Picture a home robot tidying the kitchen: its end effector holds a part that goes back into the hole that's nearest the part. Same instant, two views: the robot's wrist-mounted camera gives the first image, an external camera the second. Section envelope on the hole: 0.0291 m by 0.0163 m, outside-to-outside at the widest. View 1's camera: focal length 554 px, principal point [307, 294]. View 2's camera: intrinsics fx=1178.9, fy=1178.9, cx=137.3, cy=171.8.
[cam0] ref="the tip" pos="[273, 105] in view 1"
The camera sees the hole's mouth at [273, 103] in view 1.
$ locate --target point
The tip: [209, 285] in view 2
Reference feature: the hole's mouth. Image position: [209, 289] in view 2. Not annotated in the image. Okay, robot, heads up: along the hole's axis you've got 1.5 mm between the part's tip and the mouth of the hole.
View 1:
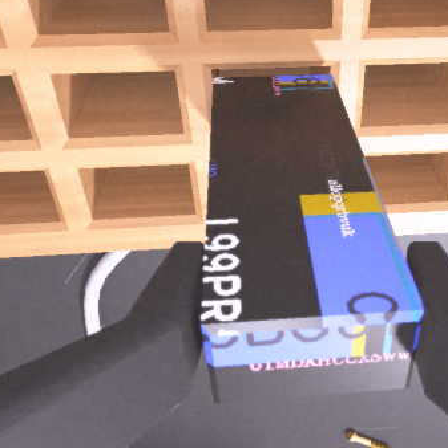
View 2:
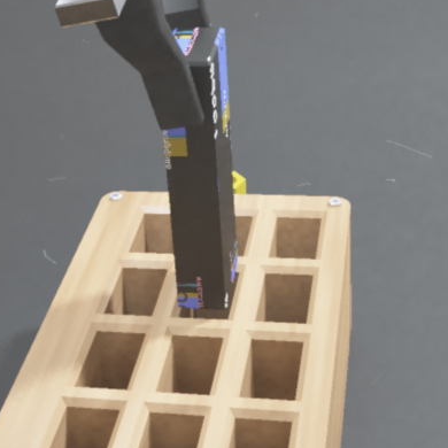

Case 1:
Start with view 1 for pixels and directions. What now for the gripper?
It's lined up and straight, so guide it straight in.
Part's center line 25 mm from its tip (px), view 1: [281, 152]
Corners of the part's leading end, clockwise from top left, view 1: [217, 80], [327, 76], [325, 129], [222, 133]
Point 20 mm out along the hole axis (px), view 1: [278, 139]
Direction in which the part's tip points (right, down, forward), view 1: [-0.11, -0.66, 0.75]
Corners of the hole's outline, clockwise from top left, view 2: [192, 265], [239, 267], [227, 316], [177, 314]
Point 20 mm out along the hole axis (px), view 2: [205, 238]
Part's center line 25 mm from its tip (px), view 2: [204, 220]
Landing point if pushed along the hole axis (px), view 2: [209, 289]
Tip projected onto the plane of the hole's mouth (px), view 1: [273, 103]
